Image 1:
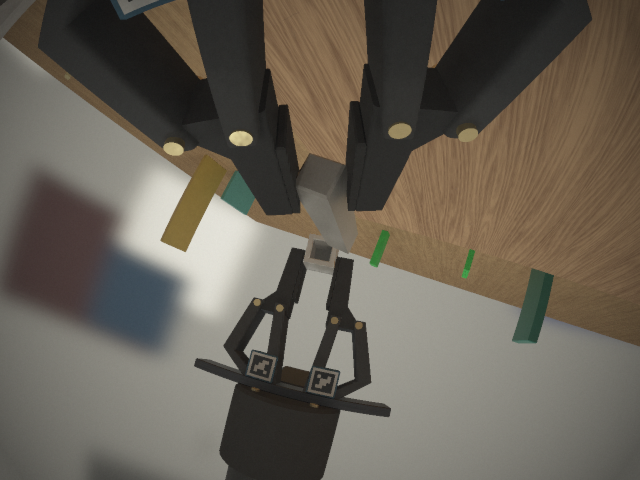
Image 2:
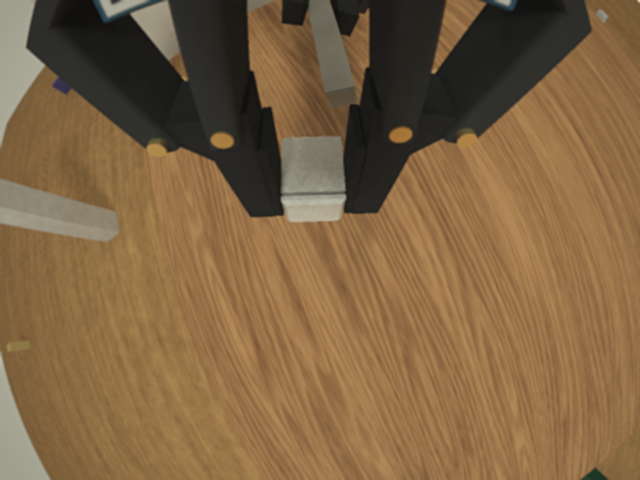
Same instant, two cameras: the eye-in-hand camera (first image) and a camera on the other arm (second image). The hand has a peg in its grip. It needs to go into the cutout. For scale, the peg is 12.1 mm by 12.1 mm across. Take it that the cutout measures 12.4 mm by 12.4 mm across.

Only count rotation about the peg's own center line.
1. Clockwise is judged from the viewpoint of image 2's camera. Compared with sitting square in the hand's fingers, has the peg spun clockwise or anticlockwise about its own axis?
Anticlockwise

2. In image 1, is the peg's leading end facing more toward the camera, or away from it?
Away
